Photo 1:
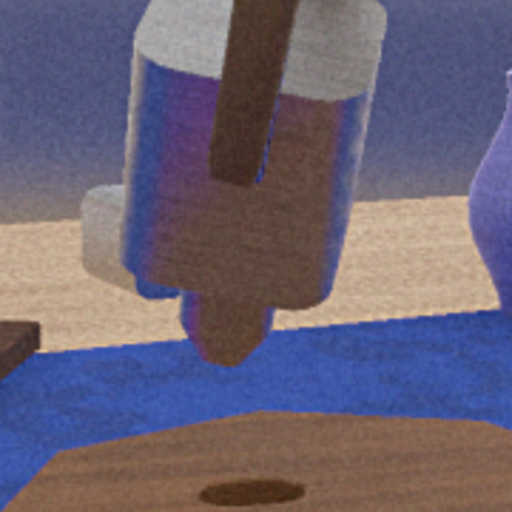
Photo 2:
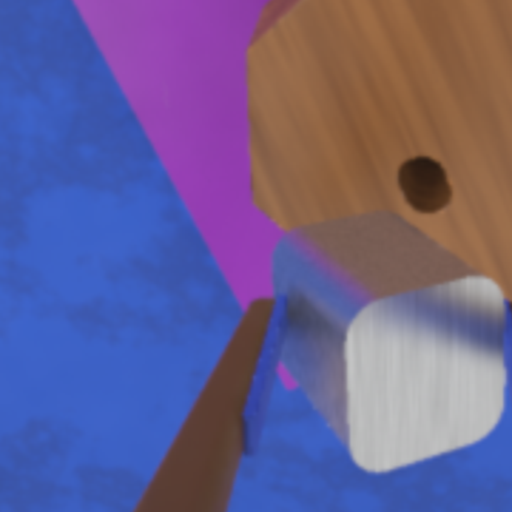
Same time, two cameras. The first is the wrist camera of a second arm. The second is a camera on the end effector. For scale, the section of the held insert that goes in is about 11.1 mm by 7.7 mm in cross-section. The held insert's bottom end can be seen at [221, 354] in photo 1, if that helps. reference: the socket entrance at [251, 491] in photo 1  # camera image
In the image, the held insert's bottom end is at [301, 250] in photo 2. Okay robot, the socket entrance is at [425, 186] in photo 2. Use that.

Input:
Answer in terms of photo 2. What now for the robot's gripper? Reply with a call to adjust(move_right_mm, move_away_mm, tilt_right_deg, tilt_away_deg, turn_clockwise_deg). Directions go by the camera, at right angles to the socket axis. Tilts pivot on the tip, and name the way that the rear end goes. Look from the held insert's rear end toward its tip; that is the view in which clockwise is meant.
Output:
adjust(20.4, -8.3, -25, 13, -22)
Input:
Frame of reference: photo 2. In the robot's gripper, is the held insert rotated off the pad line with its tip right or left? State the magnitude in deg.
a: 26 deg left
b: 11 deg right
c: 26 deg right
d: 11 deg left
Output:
a
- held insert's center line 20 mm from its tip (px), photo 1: [238, 222]
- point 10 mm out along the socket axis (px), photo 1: [251, 402]
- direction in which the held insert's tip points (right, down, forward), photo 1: [-0.17, 0.76, 0.63]
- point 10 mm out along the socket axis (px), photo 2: [426, 216]
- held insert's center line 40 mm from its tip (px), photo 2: [408, 354]
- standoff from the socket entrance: 9.5 mm
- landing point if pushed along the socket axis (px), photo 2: [306, 220]
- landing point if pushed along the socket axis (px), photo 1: [221, 430]
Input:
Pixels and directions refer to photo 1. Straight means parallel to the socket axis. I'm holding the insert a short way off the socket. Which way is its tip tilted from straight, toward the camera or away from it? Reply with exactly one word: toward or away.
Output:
away
